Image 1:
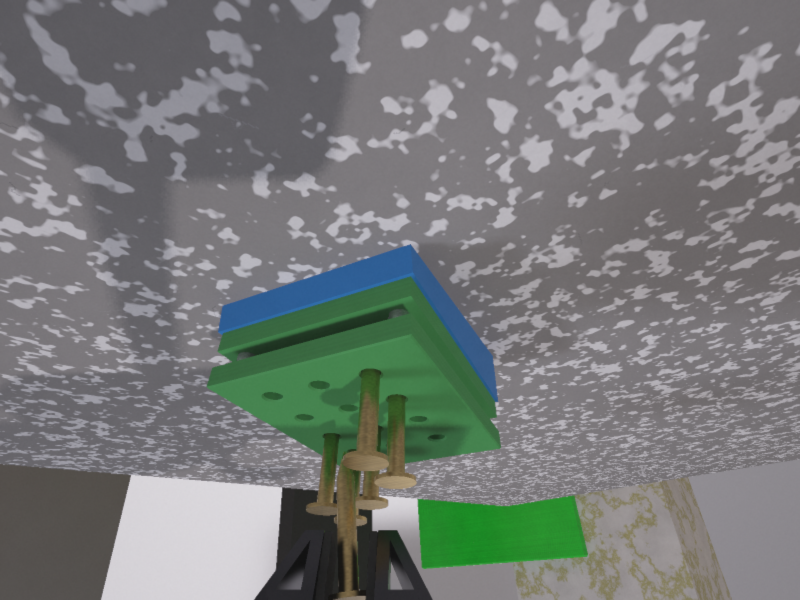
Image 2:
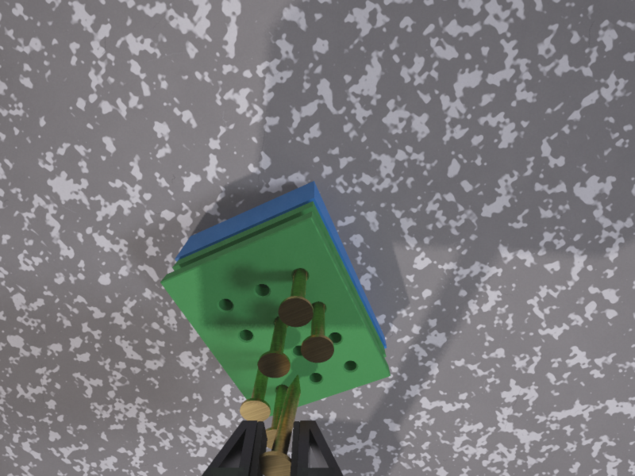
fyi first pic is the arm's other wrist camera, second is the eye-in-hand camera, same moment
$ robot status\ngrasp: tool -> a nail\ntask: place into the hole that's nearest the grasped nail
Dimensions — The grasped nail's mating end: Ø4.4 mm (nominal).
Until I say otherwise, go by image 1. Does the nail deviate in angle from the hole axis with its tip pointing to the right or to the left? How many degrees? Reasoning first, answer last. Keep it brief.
Tip at x=344, y=451
30 mm back along its center line: x=348, y=589
If it were straight, that would be at x=332, y=591
The difference has a component of 16.1 px to the right
At about 4.72 px/mm, that's 16.1 / 4.72 = 3.4 mm
Its back end leans asin(3.4 / 30) = 7° that way, so its tip points to the left
Final answer: Left, 7 degrees
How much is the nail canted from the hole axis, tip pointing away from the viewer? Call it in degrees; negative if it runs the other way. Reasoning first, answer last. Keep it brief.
If it were straight, the nail would be seen about 70° from end-on
It's seen about 69° from end-on
Its back end leans 70 - 69 = 1° toward the viewer, so its tip points away from the viewer
Final answer: +1
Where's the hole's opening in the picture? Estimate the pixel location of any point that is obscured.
x=349, y=409
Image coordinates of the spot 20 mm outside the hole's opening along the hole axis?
x=342, y=485
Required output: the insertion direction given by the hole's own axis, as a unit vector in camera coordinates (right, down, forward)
[0.00, -0.78, 0.62]
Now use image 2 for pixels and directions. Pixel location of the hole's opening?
x=299, y=351
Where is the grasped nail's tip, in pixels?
x=297, y=375
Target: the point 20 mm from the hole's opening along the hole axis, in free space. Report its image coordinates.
x=295, y=395
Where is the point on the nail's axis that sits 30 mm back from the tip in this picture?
x=277, y=461
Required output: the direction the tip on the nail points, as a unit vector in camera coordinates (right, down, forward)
[0.11, -0.40, 0.91]
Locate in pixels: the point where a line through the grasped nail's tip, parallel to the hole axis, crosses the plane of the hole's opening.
x=299, y=351
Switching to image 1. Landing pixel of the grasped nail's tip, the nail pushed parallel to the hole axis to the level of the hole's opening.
x=348, y=409
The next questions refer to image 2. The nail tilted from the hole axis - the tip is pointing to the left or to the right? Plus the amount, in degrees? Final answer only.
Right, 7 degrees
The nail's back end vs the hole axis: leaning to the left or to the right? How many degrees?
Left, 7 degrees
